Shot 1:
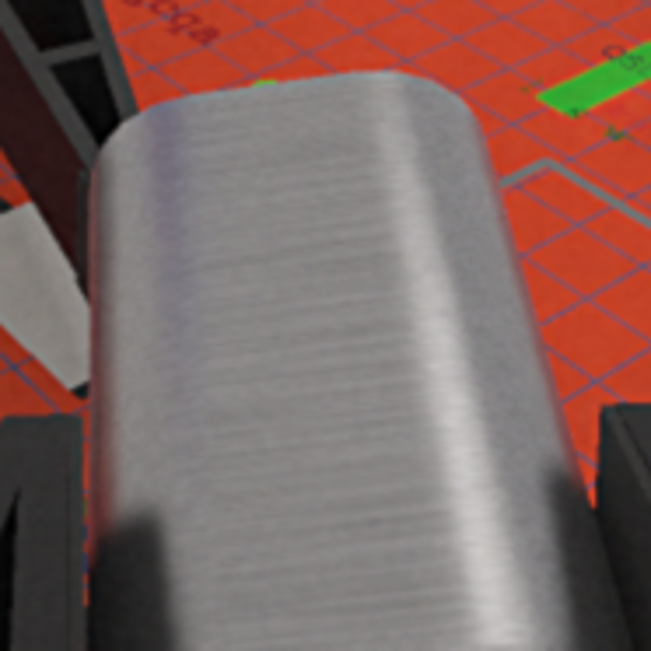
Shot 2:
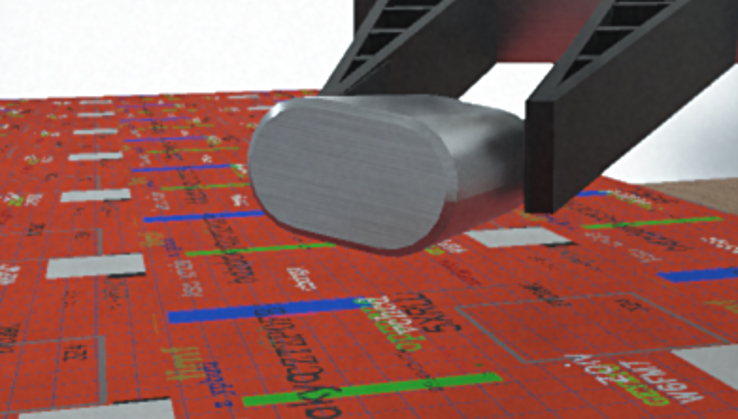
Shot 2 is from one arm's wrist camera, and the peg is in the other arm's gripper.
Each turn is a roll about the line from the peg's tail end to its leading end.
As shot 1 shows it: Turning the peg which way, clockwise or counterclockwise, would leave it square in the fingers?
clockwise

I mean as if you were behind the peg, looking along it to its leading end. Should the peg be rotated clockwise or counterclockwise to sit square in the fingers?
clockwise

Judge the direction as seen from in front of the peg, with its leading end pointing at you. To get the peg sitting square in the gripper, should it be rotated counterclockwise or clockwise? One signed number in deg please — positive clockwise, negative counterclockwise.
-9
